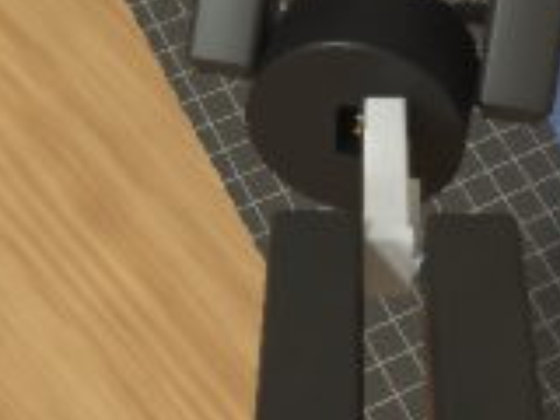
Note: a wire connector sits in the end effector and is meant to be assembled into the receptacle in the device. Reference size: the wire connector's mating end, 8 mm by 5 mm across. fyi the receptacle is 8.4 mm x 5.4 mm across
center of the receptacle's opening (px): (356, 132)
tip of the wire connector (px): (384, 120)
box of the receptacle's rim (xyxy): [335, 104, 378, 159]
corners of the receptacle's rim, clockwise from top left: (337, 104), (378, 110), (375, 159), (335, 152)
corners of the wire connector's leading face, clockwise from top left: (365, 96), (405, 96), (402, 144), (364, 143)
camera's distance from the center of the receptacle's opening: 15.7 cm
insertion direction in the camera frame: [0.22, -0.67, 0.71]
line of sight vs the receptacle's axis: 42.5°
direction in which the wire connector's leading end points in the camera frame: [0.03, -0.69, 0.72]

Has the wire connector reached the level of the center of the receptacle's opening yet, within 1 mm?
yes
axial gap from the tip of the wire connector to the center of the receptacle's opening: 0.5 mm
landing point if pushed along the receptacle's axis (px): (385, 118)

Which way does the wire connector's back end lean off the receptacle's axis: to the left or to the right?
right

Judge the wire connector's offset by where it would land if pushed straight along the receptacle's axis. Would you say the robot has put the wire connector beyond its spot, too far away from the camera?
No

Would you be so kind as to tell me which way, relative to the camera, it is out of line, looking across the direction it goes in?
Toward the camera

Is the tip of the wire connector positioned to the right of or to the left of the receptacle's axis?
right

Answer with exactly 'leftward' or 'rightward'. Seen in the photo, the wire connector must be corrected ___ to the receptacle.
leftward

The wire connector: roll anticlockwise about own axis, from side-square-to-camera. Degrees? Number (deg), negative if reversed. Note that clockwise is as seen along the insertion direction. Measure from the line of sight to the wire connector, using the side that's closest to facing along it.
-2.7
